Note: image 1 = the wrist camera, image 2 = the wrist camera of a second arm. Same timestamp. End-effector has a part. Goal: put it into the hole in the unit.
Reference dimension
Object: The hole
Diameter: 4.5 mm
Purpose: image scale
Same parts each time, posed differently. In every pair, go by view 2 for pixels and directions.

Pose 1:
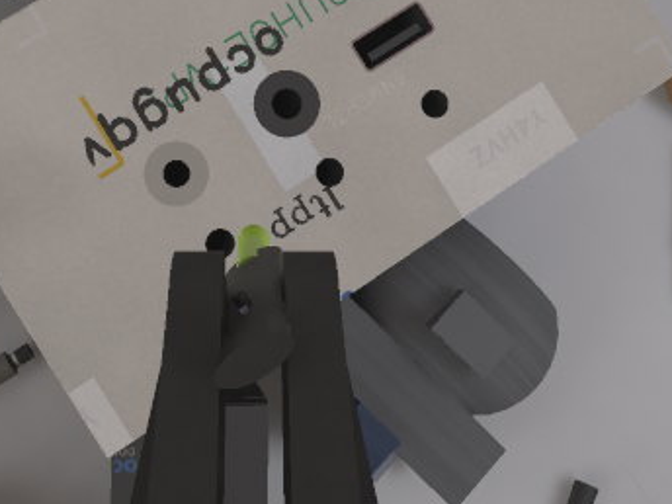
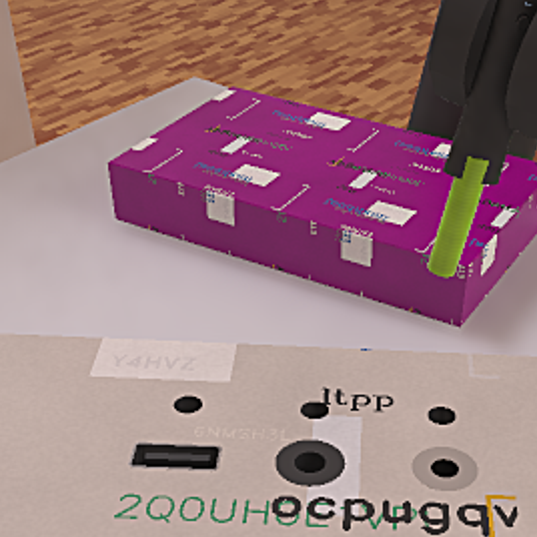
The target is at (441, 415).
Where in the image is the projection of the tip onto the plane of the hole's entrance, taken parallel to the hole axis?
(424, 421)

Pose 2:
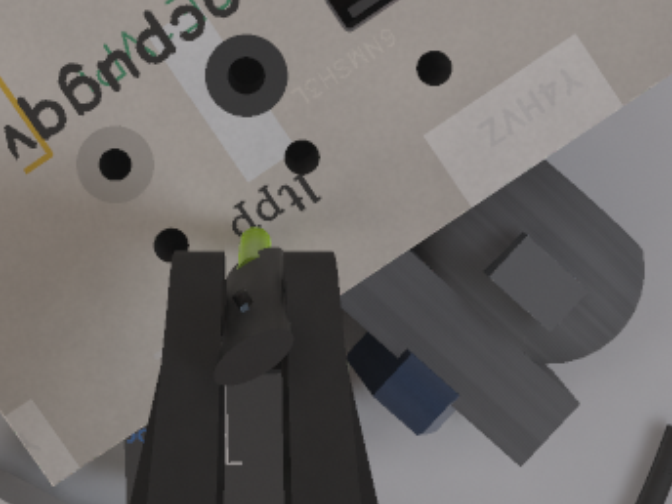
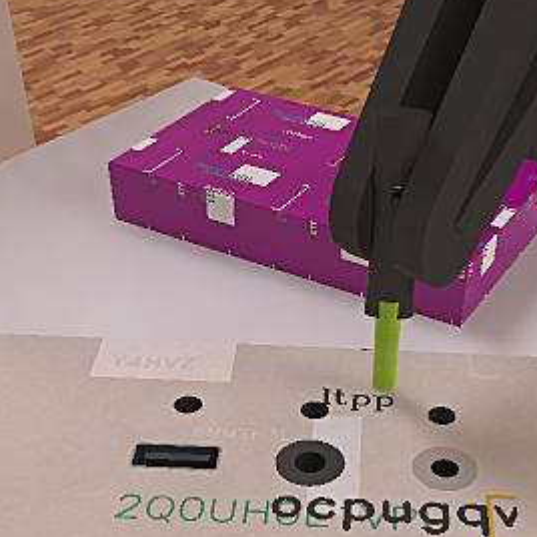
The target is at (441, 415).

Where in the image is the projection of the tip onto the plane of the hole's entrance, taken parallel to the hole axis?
(383, 392)

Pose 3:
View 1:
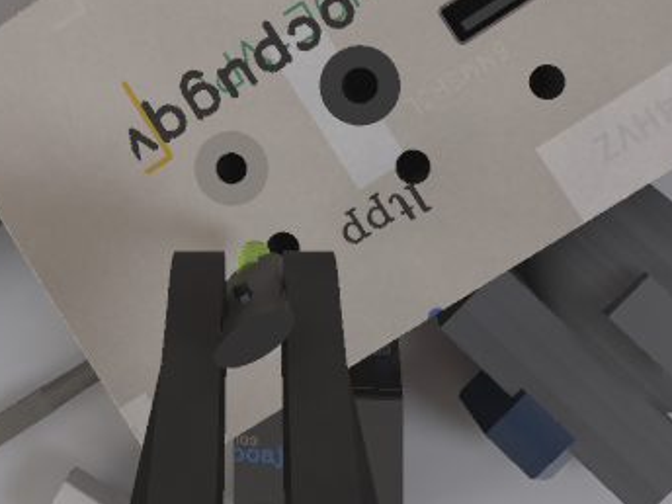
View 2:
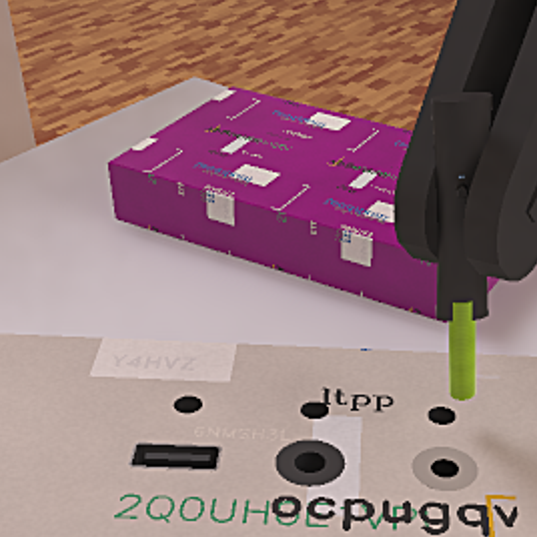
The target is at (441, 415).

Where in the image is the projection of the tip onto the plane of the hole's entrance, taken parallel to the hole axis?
(458, 423)

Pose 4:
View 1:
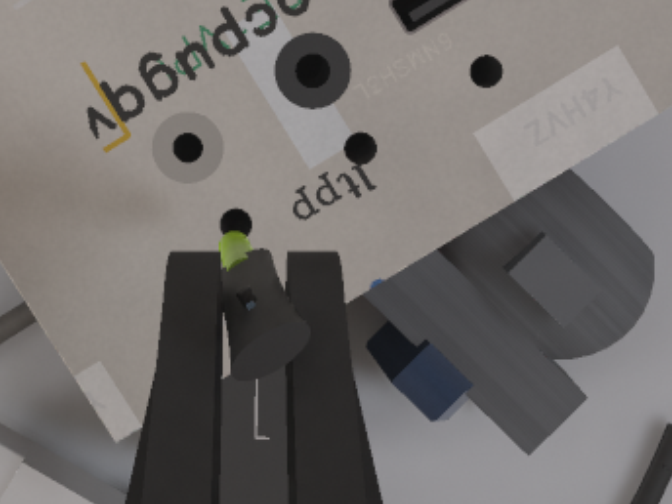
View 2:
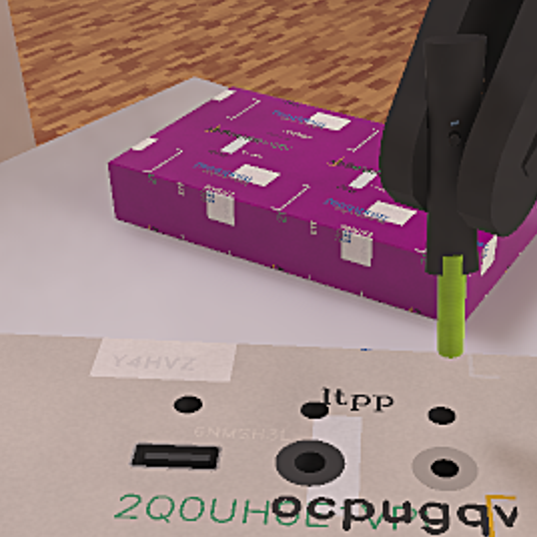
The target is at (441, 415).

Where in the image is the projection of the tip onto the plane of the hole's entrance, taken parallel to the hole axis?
(442, 415)
